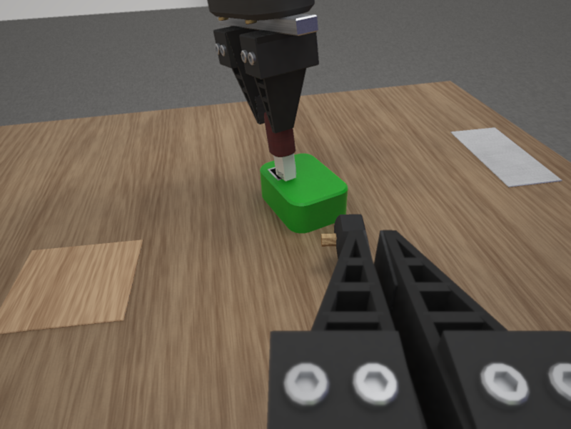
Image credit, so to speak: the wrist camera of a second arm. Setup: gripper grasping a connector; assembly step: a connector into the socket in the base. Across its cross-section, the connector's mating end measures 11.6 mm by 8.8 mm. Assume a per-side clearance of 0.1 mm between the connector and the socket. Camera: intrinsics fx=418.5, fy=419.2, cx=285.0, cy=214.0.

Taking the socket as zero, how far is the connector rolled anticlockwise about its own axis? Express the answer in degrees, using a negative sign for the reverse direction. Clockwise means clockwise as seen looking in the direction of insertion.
1
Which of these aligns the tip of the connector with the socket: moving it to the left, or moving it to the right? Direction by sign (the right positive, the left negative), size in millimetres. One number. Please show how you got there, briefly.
Leading end at [286, 176], socket at [279, 172]
Gap along the axis ≈ 1.0 mm
Pushed straight in, it lands at [286, 177]
Its miss has a component of 6.6 px to the right
Scale that way ≈ 1.74 px/mm
Offset = 6.6 / 1.74 = 3.8 mm
Final answer: -3.8
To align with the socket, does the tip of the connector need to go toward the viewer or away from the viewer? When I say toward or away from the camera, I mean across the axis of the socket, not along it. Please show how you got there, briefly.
Leading end at [286, 176], socket at [279, 172]
Gap along the axis ≈ 1.0 mm
Pushed straight in, it lands at [286, 177]
Its miss has a component of 5.2 px toward the viewer
Scale that way ≈ 0.92 px/mm
Offset = 5.2 / 0.92 = 5.7 mm
Final answer: away
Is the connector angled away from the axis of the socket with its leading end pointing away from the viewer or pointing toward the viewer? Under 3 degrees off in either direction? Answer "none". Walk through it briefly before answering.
Leading end at [286, 176]
20 mm back along its center line: [281, 143]
If it were straight, that would be at [285, 144]
The difference has a component of 1.8 px away from the viewer
At about 0.86 px/mm, that's 1.8 / 0.86 = 2.1 mm
Its rear end leans asin(2.1 / 20) = 6° that way, so its leading end points toward the viewer
Final answer: toward
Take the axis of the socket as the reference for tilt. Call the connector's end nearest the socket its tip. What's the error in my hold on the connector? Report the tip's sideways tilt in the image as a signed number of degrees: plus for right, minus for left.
6°
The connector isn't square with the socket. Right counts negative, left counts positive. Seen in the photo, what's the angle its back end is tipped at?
6°
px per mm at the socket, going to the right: 1.7
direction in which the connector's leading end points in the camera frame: [0.13, 0.85, 0.51]
